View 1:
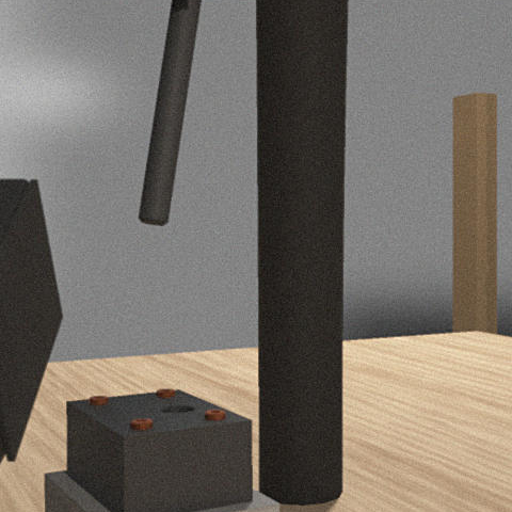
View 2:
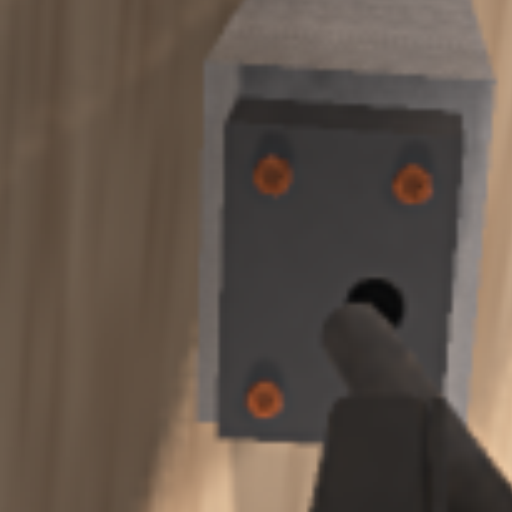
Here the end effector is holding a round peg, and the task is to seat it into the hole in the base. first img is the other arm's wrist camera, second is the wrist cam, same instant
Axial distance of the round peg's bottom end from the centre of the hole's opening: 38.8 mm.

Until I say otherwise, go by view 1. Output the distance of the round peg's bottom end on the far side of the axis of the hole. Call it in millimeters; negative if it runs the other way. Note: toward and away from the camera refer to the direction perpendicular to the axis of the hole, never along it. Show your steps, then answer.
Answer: View 1: leading end at (152, 223), hole at (177, 409)
View 2: leading end at (353, 335), hole at (374, 307)
Let g be the gap along the axis, d the offset away from view 1's camera, and s the offset to the right in view 1
s ≈ -4.9 mm
In view 1 it looks 39.4 mm out along the axis: 0.98 g + 0.21 d = 39.4
In view 2 it looks 2.7 mm out along the axis: 0.28 g - 0.89 d + 0.37 s = 2.7
Solving: g = 38.7 mm, d = 7.1 mm
So: 7.1

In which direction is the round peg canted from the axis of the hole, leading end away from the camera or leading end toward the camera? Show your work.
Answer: If it were straight, the round peg would be seen about 89° from end-on
It's seen about 96° from end-on
Its tail end leans 96 - 89 = 7° away from the camera, so its leading end points toward the camera
So: Toward

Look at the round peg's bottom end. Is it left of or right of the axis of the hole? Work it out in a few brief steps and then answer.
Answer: Leading end at (152, 223), hole at (177, 409)
Gap along the axis ≈ 38.8 mm
Pushed straight in, it lands at (153, 403)
Its miss has a component of 23.2 px left
Scale that way ≈ 4.74 px/mm
Offset = 23.2 / 4.74 = 4.9 mm
So: Left

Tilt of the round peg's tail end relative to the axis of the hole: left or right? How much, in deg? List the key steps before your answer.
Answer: Leading end at (152, 223)
30 mm back along its center line: (173, 89)
If it were straight, that would be at (151, 84)
The difference has a component of 21.4 px right
At about 4.66 px/mm, that's 21.4 / 4.66 = 4.6 mm
Its tail end leans asin(4.6 / 30) = 9° that way, so its leading end points left
So: Right, 9 deg
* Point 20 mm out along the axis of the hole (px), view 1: (176, 314)
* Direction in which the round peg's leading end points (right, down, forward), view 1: [-0.13, 0.98, -0.12]
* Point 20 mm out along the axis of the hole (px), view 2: (371, 360)
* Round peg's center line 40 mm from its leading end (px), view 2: (445, 470)
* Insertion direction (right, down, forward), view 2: [0.00, -0.38, 0.93]
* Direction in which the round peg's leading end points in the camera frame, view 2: [-0.19, -0.33, 0.92]
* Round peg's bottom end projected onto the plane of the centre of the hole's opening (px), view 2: (361, 235)

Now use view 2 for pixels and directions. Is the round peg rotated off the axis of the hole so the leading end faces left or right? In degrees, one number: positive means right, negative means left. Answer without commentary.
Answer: -11

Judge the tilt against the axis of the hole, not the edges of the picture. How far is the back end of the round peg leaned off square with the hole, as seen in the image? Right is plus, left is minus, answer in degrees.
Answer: 11°
